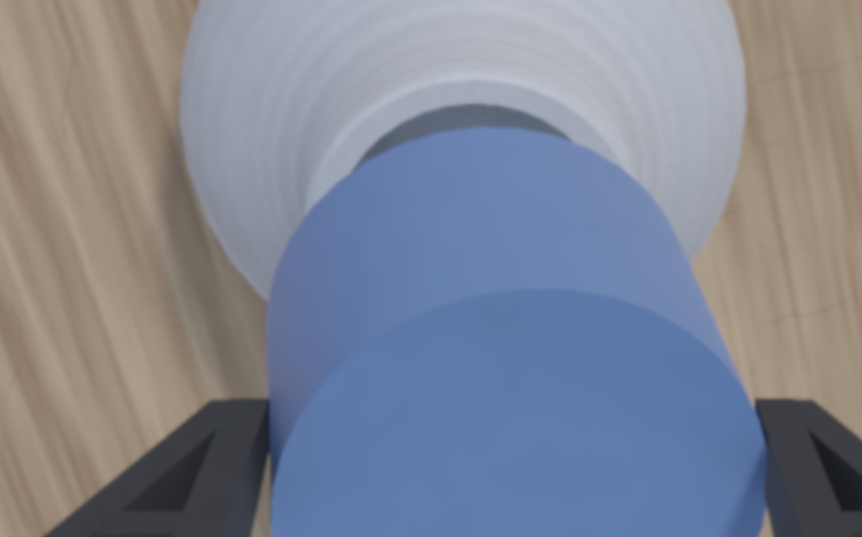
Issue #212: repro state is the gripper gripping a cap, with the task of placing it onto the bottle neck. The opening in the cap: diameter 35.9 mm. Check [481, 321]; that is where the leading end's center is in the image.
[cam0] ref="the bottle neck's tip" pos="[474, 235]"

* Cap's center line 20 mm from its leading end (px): [507, 437]
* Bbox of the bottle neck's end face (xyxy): [310, 80, 636, 380]
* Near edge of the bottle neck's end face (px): [462, 80]
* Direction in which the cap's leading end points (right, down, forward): [-0.12, -0.45, 0.88]
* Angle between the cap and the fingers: 10°
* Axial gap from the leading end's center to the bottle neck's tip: 23.7 mm
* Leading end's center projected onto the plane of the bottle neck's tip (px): [473, 224]
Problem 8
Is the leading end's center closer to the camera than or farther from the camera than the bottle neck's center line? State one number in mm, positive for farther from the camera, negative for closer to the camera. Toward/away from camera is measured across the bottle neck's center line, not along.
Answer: -1.2
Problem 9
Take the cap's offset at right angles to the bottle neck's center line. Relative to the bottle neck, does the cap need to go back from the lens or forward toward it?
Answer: Back from the lens, 1.2 mm.
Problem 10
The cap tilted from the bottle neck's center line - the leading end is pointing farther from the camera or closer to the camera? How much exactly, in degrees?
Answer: 4° closer
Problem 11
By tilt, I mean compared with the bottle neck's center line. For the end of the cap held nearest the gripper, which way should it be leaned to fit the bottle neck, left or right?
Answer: left
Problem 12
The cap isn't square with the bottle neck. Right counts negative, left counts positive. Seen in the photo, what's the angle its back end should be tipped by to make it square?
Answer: 4°
